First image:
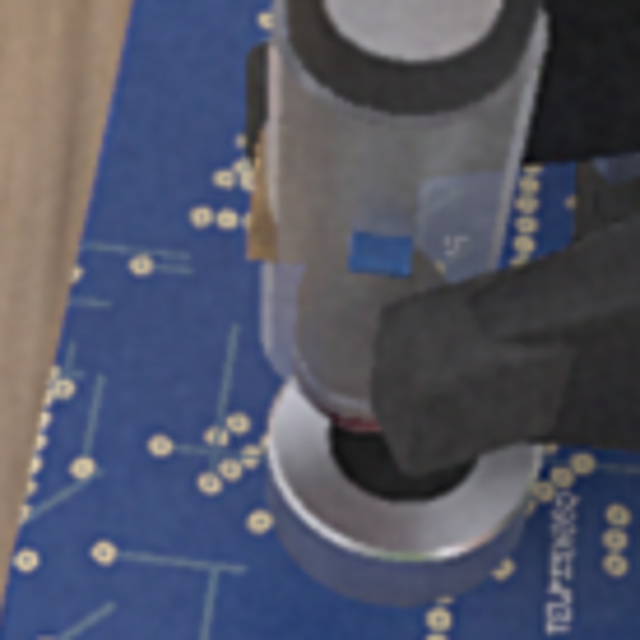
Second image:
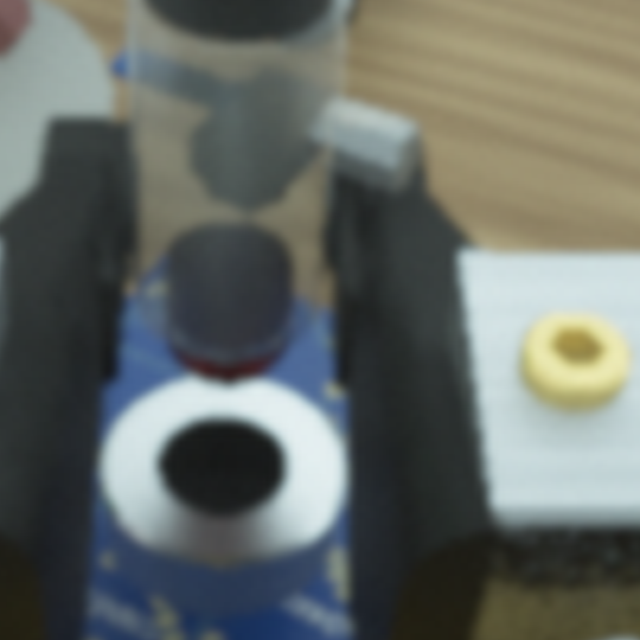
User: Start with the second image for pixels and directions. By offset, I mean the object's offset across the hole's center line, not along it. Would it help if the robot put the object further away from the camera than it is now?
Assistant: No
